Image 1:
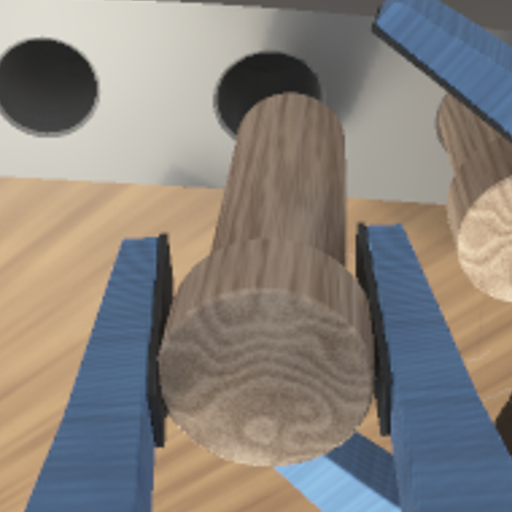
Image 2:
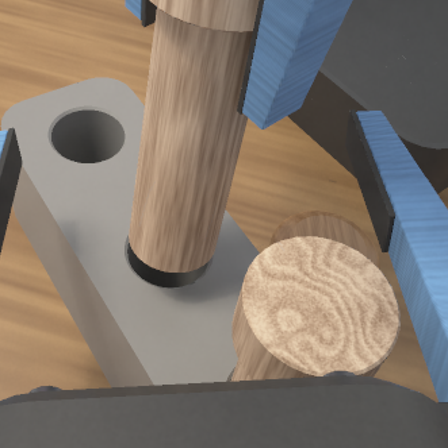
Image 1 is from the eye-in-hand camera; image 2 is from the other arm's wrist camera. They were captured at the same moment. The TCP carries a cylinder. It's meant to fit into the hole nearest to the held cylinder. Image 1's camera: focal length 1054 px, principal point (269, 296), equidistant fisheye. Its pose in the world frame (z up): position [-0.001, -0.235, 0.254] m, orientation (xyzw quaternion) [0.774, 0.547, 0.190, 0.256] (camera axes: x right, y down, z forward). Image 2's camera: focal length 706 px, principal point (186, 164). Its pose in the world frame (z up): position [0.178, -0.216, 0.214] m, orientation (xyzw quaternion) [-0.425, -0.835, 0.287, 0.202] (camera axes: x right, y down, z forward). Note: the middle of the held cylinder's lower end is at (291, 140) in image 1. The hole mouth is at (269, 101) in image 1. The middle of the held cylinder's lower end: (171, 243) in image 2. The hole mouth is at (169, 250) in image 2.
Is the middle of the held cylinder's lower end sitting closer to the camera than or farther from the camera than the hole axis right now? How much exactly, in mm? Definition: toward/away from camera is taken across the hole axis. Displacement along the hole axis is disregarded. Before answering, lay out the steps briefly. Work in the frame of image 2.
Image 2: tip at (171, 243), hole at (169, 250)
Image 1: tip at (291, 140), hole at (269, 101)
Let g be the gap along the axis, d the offset away from image 2's camera, and s the offset to the right in image 2
s ≈ 0.4 mm
In image 2 it looks 1.5 mm out along the axis: 0.56 g + 0.83 d = 1.5
In image 1 it looks 7.6 mm out along the axis: 0.45 g - 0.62 d - 0.64 s = 7.6
Solving: g = 10.3 mm, d = -5.2 mm
Answer: Closer, 5.2 mm
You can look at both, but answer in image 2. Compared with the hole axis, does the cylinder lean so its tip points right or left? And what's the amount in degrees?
Left, 2°
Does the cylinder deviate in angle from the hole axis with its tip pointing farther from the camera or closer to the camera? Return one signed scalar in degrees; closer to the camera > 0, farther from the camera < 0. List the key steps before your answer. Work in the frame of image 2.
Tip at (171, 243)
50 mm back along its center line: (203, 71)
If it were straight, that would be at (192, 91)
The difference has a component of 23.0 px farther from the camera
At about 3.59 px/mm, that's 23.0 / 3.59 = 6.4 mm
Its rear end leans asin(6.4 / 50) = 7° that way, so its tip points closer to the camera
Answer: 7
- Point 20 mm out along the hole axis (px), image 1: (271, 150)
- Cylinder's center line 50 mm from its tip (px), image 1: (277, 265)
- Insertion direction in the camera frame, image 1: [-0.01, -0.60, 0.80]
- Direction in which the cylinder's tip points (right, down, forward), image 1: [0.06, -0.51, 0.86]
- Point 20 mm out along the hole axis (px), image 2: (175, 202)
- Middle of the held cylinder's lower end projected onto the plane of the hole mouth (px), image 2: (168, 267)
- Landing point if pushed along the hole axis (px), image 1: (289, 115)
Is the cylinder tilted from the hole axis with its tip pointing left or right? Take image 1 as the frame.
Right
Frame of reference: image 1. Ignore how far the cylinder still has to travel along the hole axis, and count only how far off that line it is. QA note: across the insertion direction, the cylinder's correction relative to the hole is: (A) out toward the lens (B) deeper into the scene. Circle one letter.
A
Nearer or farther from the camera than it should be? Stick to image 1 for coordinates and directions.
farther
